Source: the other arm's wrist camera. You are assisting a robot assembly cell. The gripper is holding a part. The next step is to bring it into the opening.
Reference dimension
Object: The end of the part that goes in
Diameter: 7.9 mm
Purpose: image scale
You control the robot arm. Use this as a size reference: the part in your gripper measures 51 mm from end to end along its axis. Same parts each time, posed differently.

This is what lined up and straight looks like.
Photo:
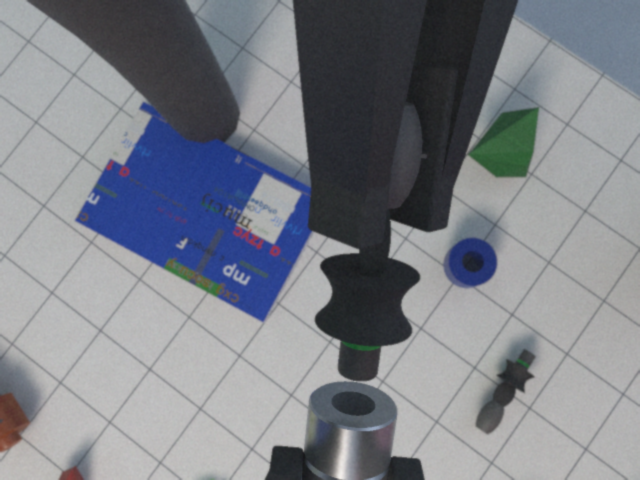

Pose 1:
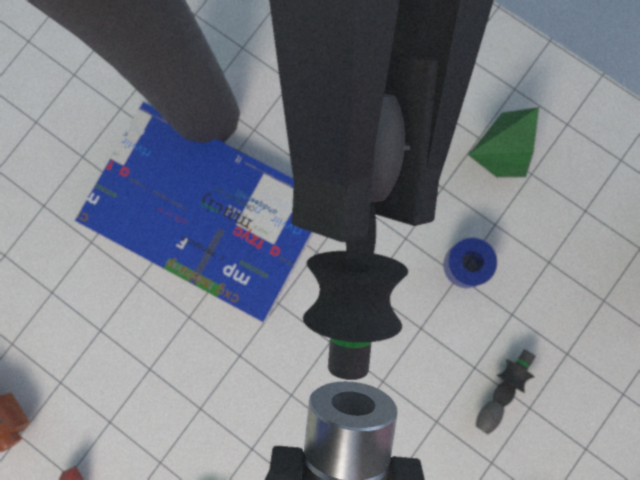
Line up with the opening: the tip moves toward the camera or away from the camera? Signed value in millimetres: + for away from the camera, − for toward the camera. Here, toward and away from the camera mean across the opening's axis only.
2
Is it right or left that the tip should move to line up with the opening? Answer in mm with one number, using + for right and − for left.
2
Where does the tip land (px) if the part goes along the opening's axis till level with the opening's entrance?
x=343, y=407
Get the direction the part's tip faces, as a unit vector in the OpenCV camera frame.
[-0.07, 0.96, 0.29]

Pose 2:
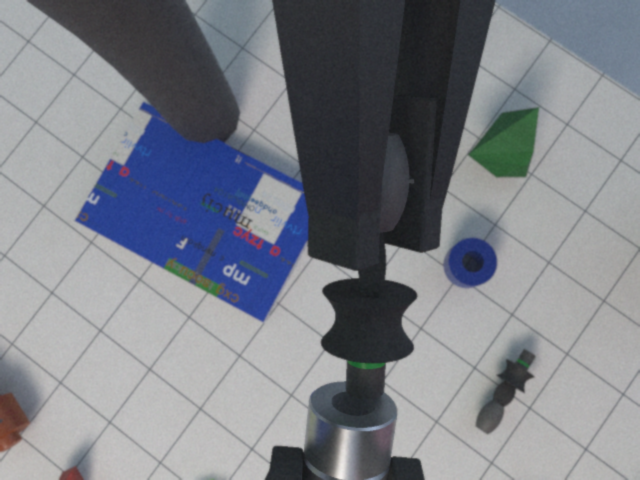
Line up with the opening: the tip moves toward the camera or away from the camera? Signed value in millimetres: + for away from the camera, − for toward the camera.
-4
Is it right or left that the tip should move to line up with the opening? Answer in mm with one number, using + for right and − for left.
-2
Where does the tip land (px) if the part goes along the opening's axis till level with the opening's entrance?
x=364, y=392
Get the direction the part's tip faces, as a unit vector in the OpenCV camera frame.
[-0.03, 0.97, 0.25]

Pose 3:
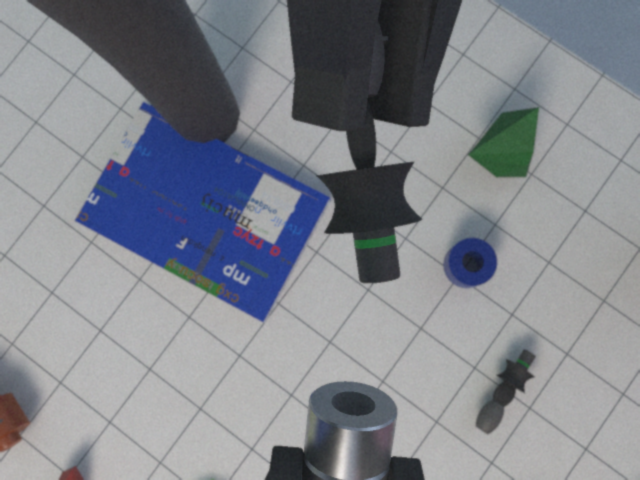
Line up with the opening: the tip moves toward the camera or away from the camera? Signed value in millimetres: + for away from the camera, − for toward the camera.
-3
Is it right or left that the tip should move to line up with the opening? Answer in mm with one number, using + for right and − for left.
-2
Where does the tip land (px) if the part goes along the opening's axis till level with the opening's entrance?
x=364, y=397
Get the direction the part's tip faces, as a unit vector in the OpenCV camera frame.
[0.14, 0.98, 0.11]

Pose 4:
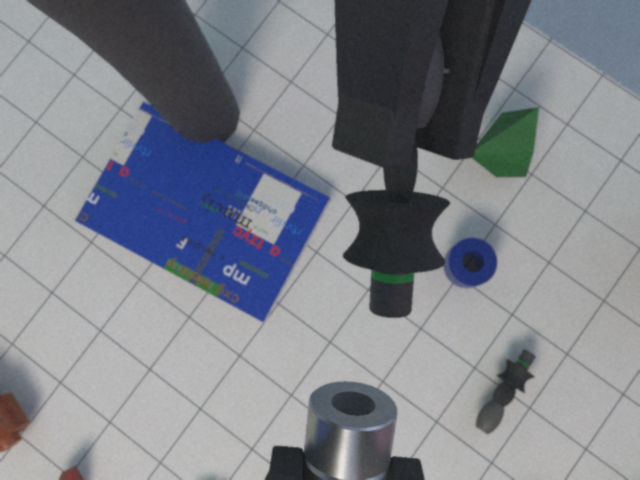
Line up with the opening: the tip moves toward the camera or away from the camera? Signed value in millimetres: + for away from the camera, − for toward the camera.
1
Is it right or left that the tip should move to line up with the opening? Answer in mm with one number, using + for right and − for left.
-5
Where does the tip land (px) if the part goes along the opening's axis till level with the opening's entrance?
x=376, y=408
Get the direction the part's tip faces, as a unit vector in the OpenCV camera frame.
[-0.03, 0.97, 0.25]

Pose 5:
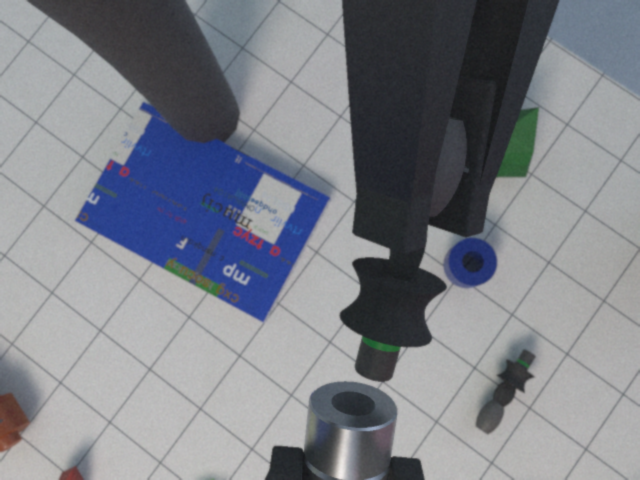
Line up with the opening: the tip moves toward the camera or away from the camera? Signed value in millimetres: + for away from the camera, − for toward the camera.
-4
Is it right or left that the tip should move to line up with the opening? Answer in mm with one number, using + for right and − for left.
-3
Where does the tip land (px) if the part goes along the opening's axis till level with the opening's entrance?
x=370, y=395
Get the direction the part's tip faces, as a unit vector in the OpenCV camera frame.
[-0.22, 0.94, 0.26]

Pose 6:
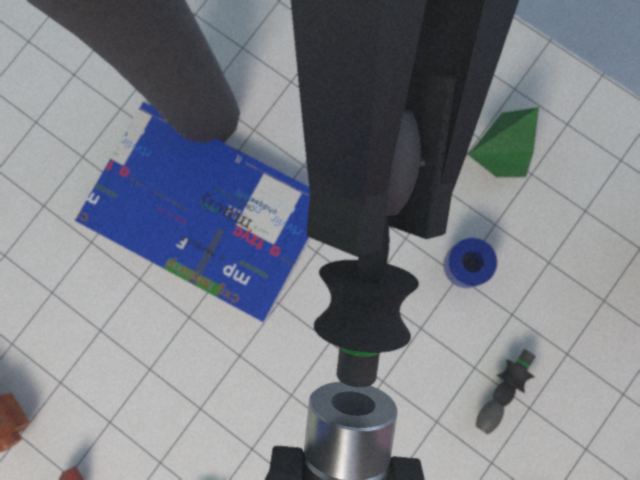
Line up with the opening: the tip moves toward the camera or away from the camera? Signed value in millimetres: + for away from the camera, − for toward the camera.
0
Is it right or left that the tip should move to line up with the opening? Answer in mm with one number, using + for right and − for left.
0
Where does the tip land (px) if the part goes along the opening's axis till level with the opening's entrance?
x=352, y=402
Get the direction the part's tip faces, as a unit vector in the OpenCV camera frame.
[-0.09, 0.95, 0.31]

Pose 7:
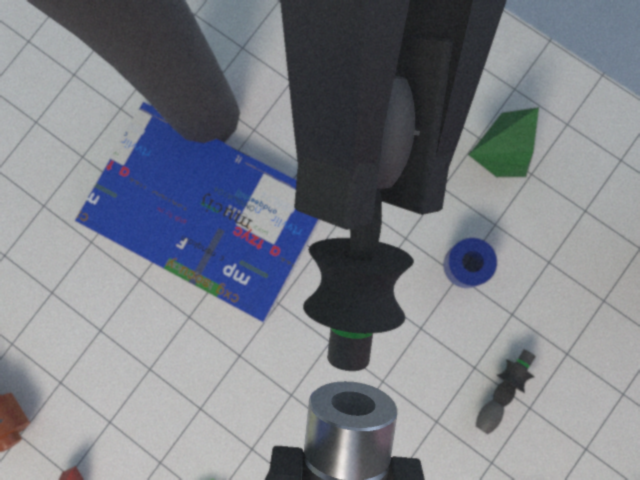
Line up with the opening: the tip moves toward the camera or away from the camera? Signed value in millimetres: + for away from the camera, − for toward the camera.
5
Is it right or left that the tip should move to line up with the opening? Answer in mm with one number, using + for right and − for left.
2
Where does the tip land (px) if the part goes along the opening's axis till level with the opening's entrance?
x=341, y=414
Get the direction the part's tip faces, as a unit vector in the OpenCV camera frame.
[-0.09, 0.95, 0.31]
